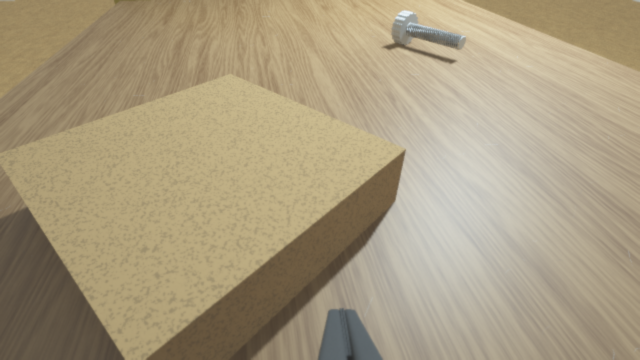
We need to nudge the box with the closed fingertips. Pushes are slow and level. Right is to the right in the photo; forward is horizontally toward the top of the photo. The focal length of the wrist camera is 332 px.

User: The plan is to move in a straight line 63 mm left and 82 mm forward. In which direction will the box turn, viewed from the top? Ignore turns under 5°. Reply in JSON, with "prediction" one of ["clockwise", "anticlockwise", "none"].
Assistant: {"prediction": "none"}

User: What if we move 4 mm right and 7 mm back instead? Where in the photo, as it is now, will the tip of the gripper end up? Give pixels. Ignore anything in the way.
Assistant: [352, 331]

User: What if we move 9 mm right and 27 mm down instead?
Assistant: [357, 344]

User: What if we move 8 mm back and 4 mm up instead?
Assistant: [343, 330]

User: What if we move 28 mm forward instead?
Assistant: [338, 261]

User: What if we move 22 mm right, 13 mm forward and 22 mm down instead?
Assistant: [382, 313]

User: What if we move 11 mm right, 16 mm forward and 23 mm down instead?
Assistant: [360, 308]

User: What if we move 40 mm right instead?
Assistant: [435, 315]
